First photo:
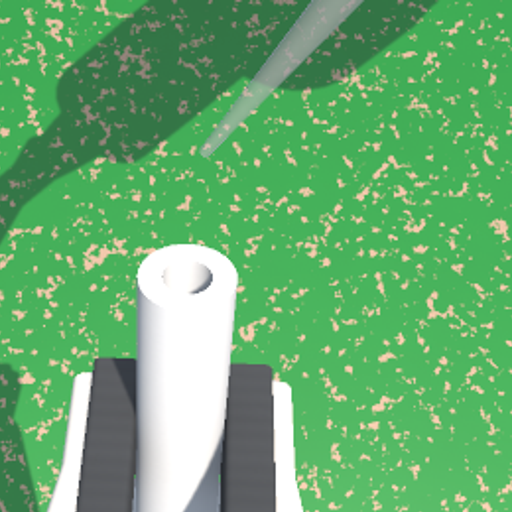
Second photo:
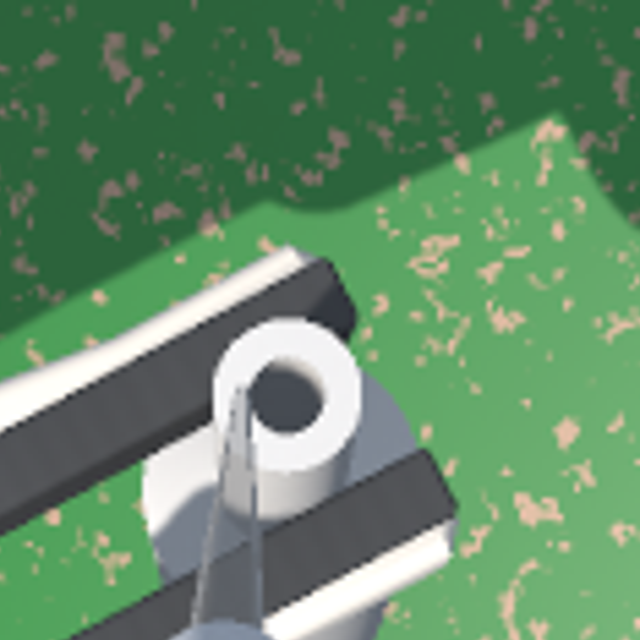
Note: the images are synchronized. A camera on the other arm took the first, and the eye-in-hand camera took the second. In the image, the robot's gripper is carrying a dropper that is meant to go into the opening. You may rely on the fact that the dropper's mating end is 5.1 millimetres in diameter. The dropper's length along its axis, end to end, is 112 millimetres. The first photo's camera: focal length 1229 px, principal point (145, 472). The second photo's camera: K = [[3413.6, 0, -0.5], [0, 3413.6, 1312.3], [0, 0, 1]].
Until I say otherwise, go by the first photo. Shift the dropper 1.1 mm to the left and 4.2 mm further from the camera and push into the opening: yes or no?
No. Swing the dropper's rear end 26° to the left and 16° further from the camera, pivoting on its tip. Then make that move, and guide it straight in.
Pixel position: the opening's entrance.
(187, 277)
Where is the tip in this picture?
(204, 152)
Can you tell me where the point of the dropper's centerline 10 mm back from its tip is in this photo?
(257, 91)
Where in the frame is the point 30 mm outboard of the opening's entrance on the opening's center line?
(199, 30)
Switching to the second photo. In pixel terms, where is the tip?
(242, 392)
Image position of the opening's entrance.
(287, 395)
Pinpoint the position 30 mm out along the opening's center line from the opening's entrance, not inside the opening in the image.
(291, 319)
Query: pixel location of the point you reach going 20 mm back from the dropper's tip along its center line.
(234, 509)
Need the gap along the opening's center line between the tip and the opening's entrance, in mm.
19.7
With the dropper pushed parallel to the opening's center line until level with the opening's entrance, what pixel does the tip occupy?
(243, 436)
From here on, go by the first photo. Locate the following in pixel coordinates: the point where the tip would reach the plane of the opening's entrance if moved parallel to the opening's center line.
(195, 303)
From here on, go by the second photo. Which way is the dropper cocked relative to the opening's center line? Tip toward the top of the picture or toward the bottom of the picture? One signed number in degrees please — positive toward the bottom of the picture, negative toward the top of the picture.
-30
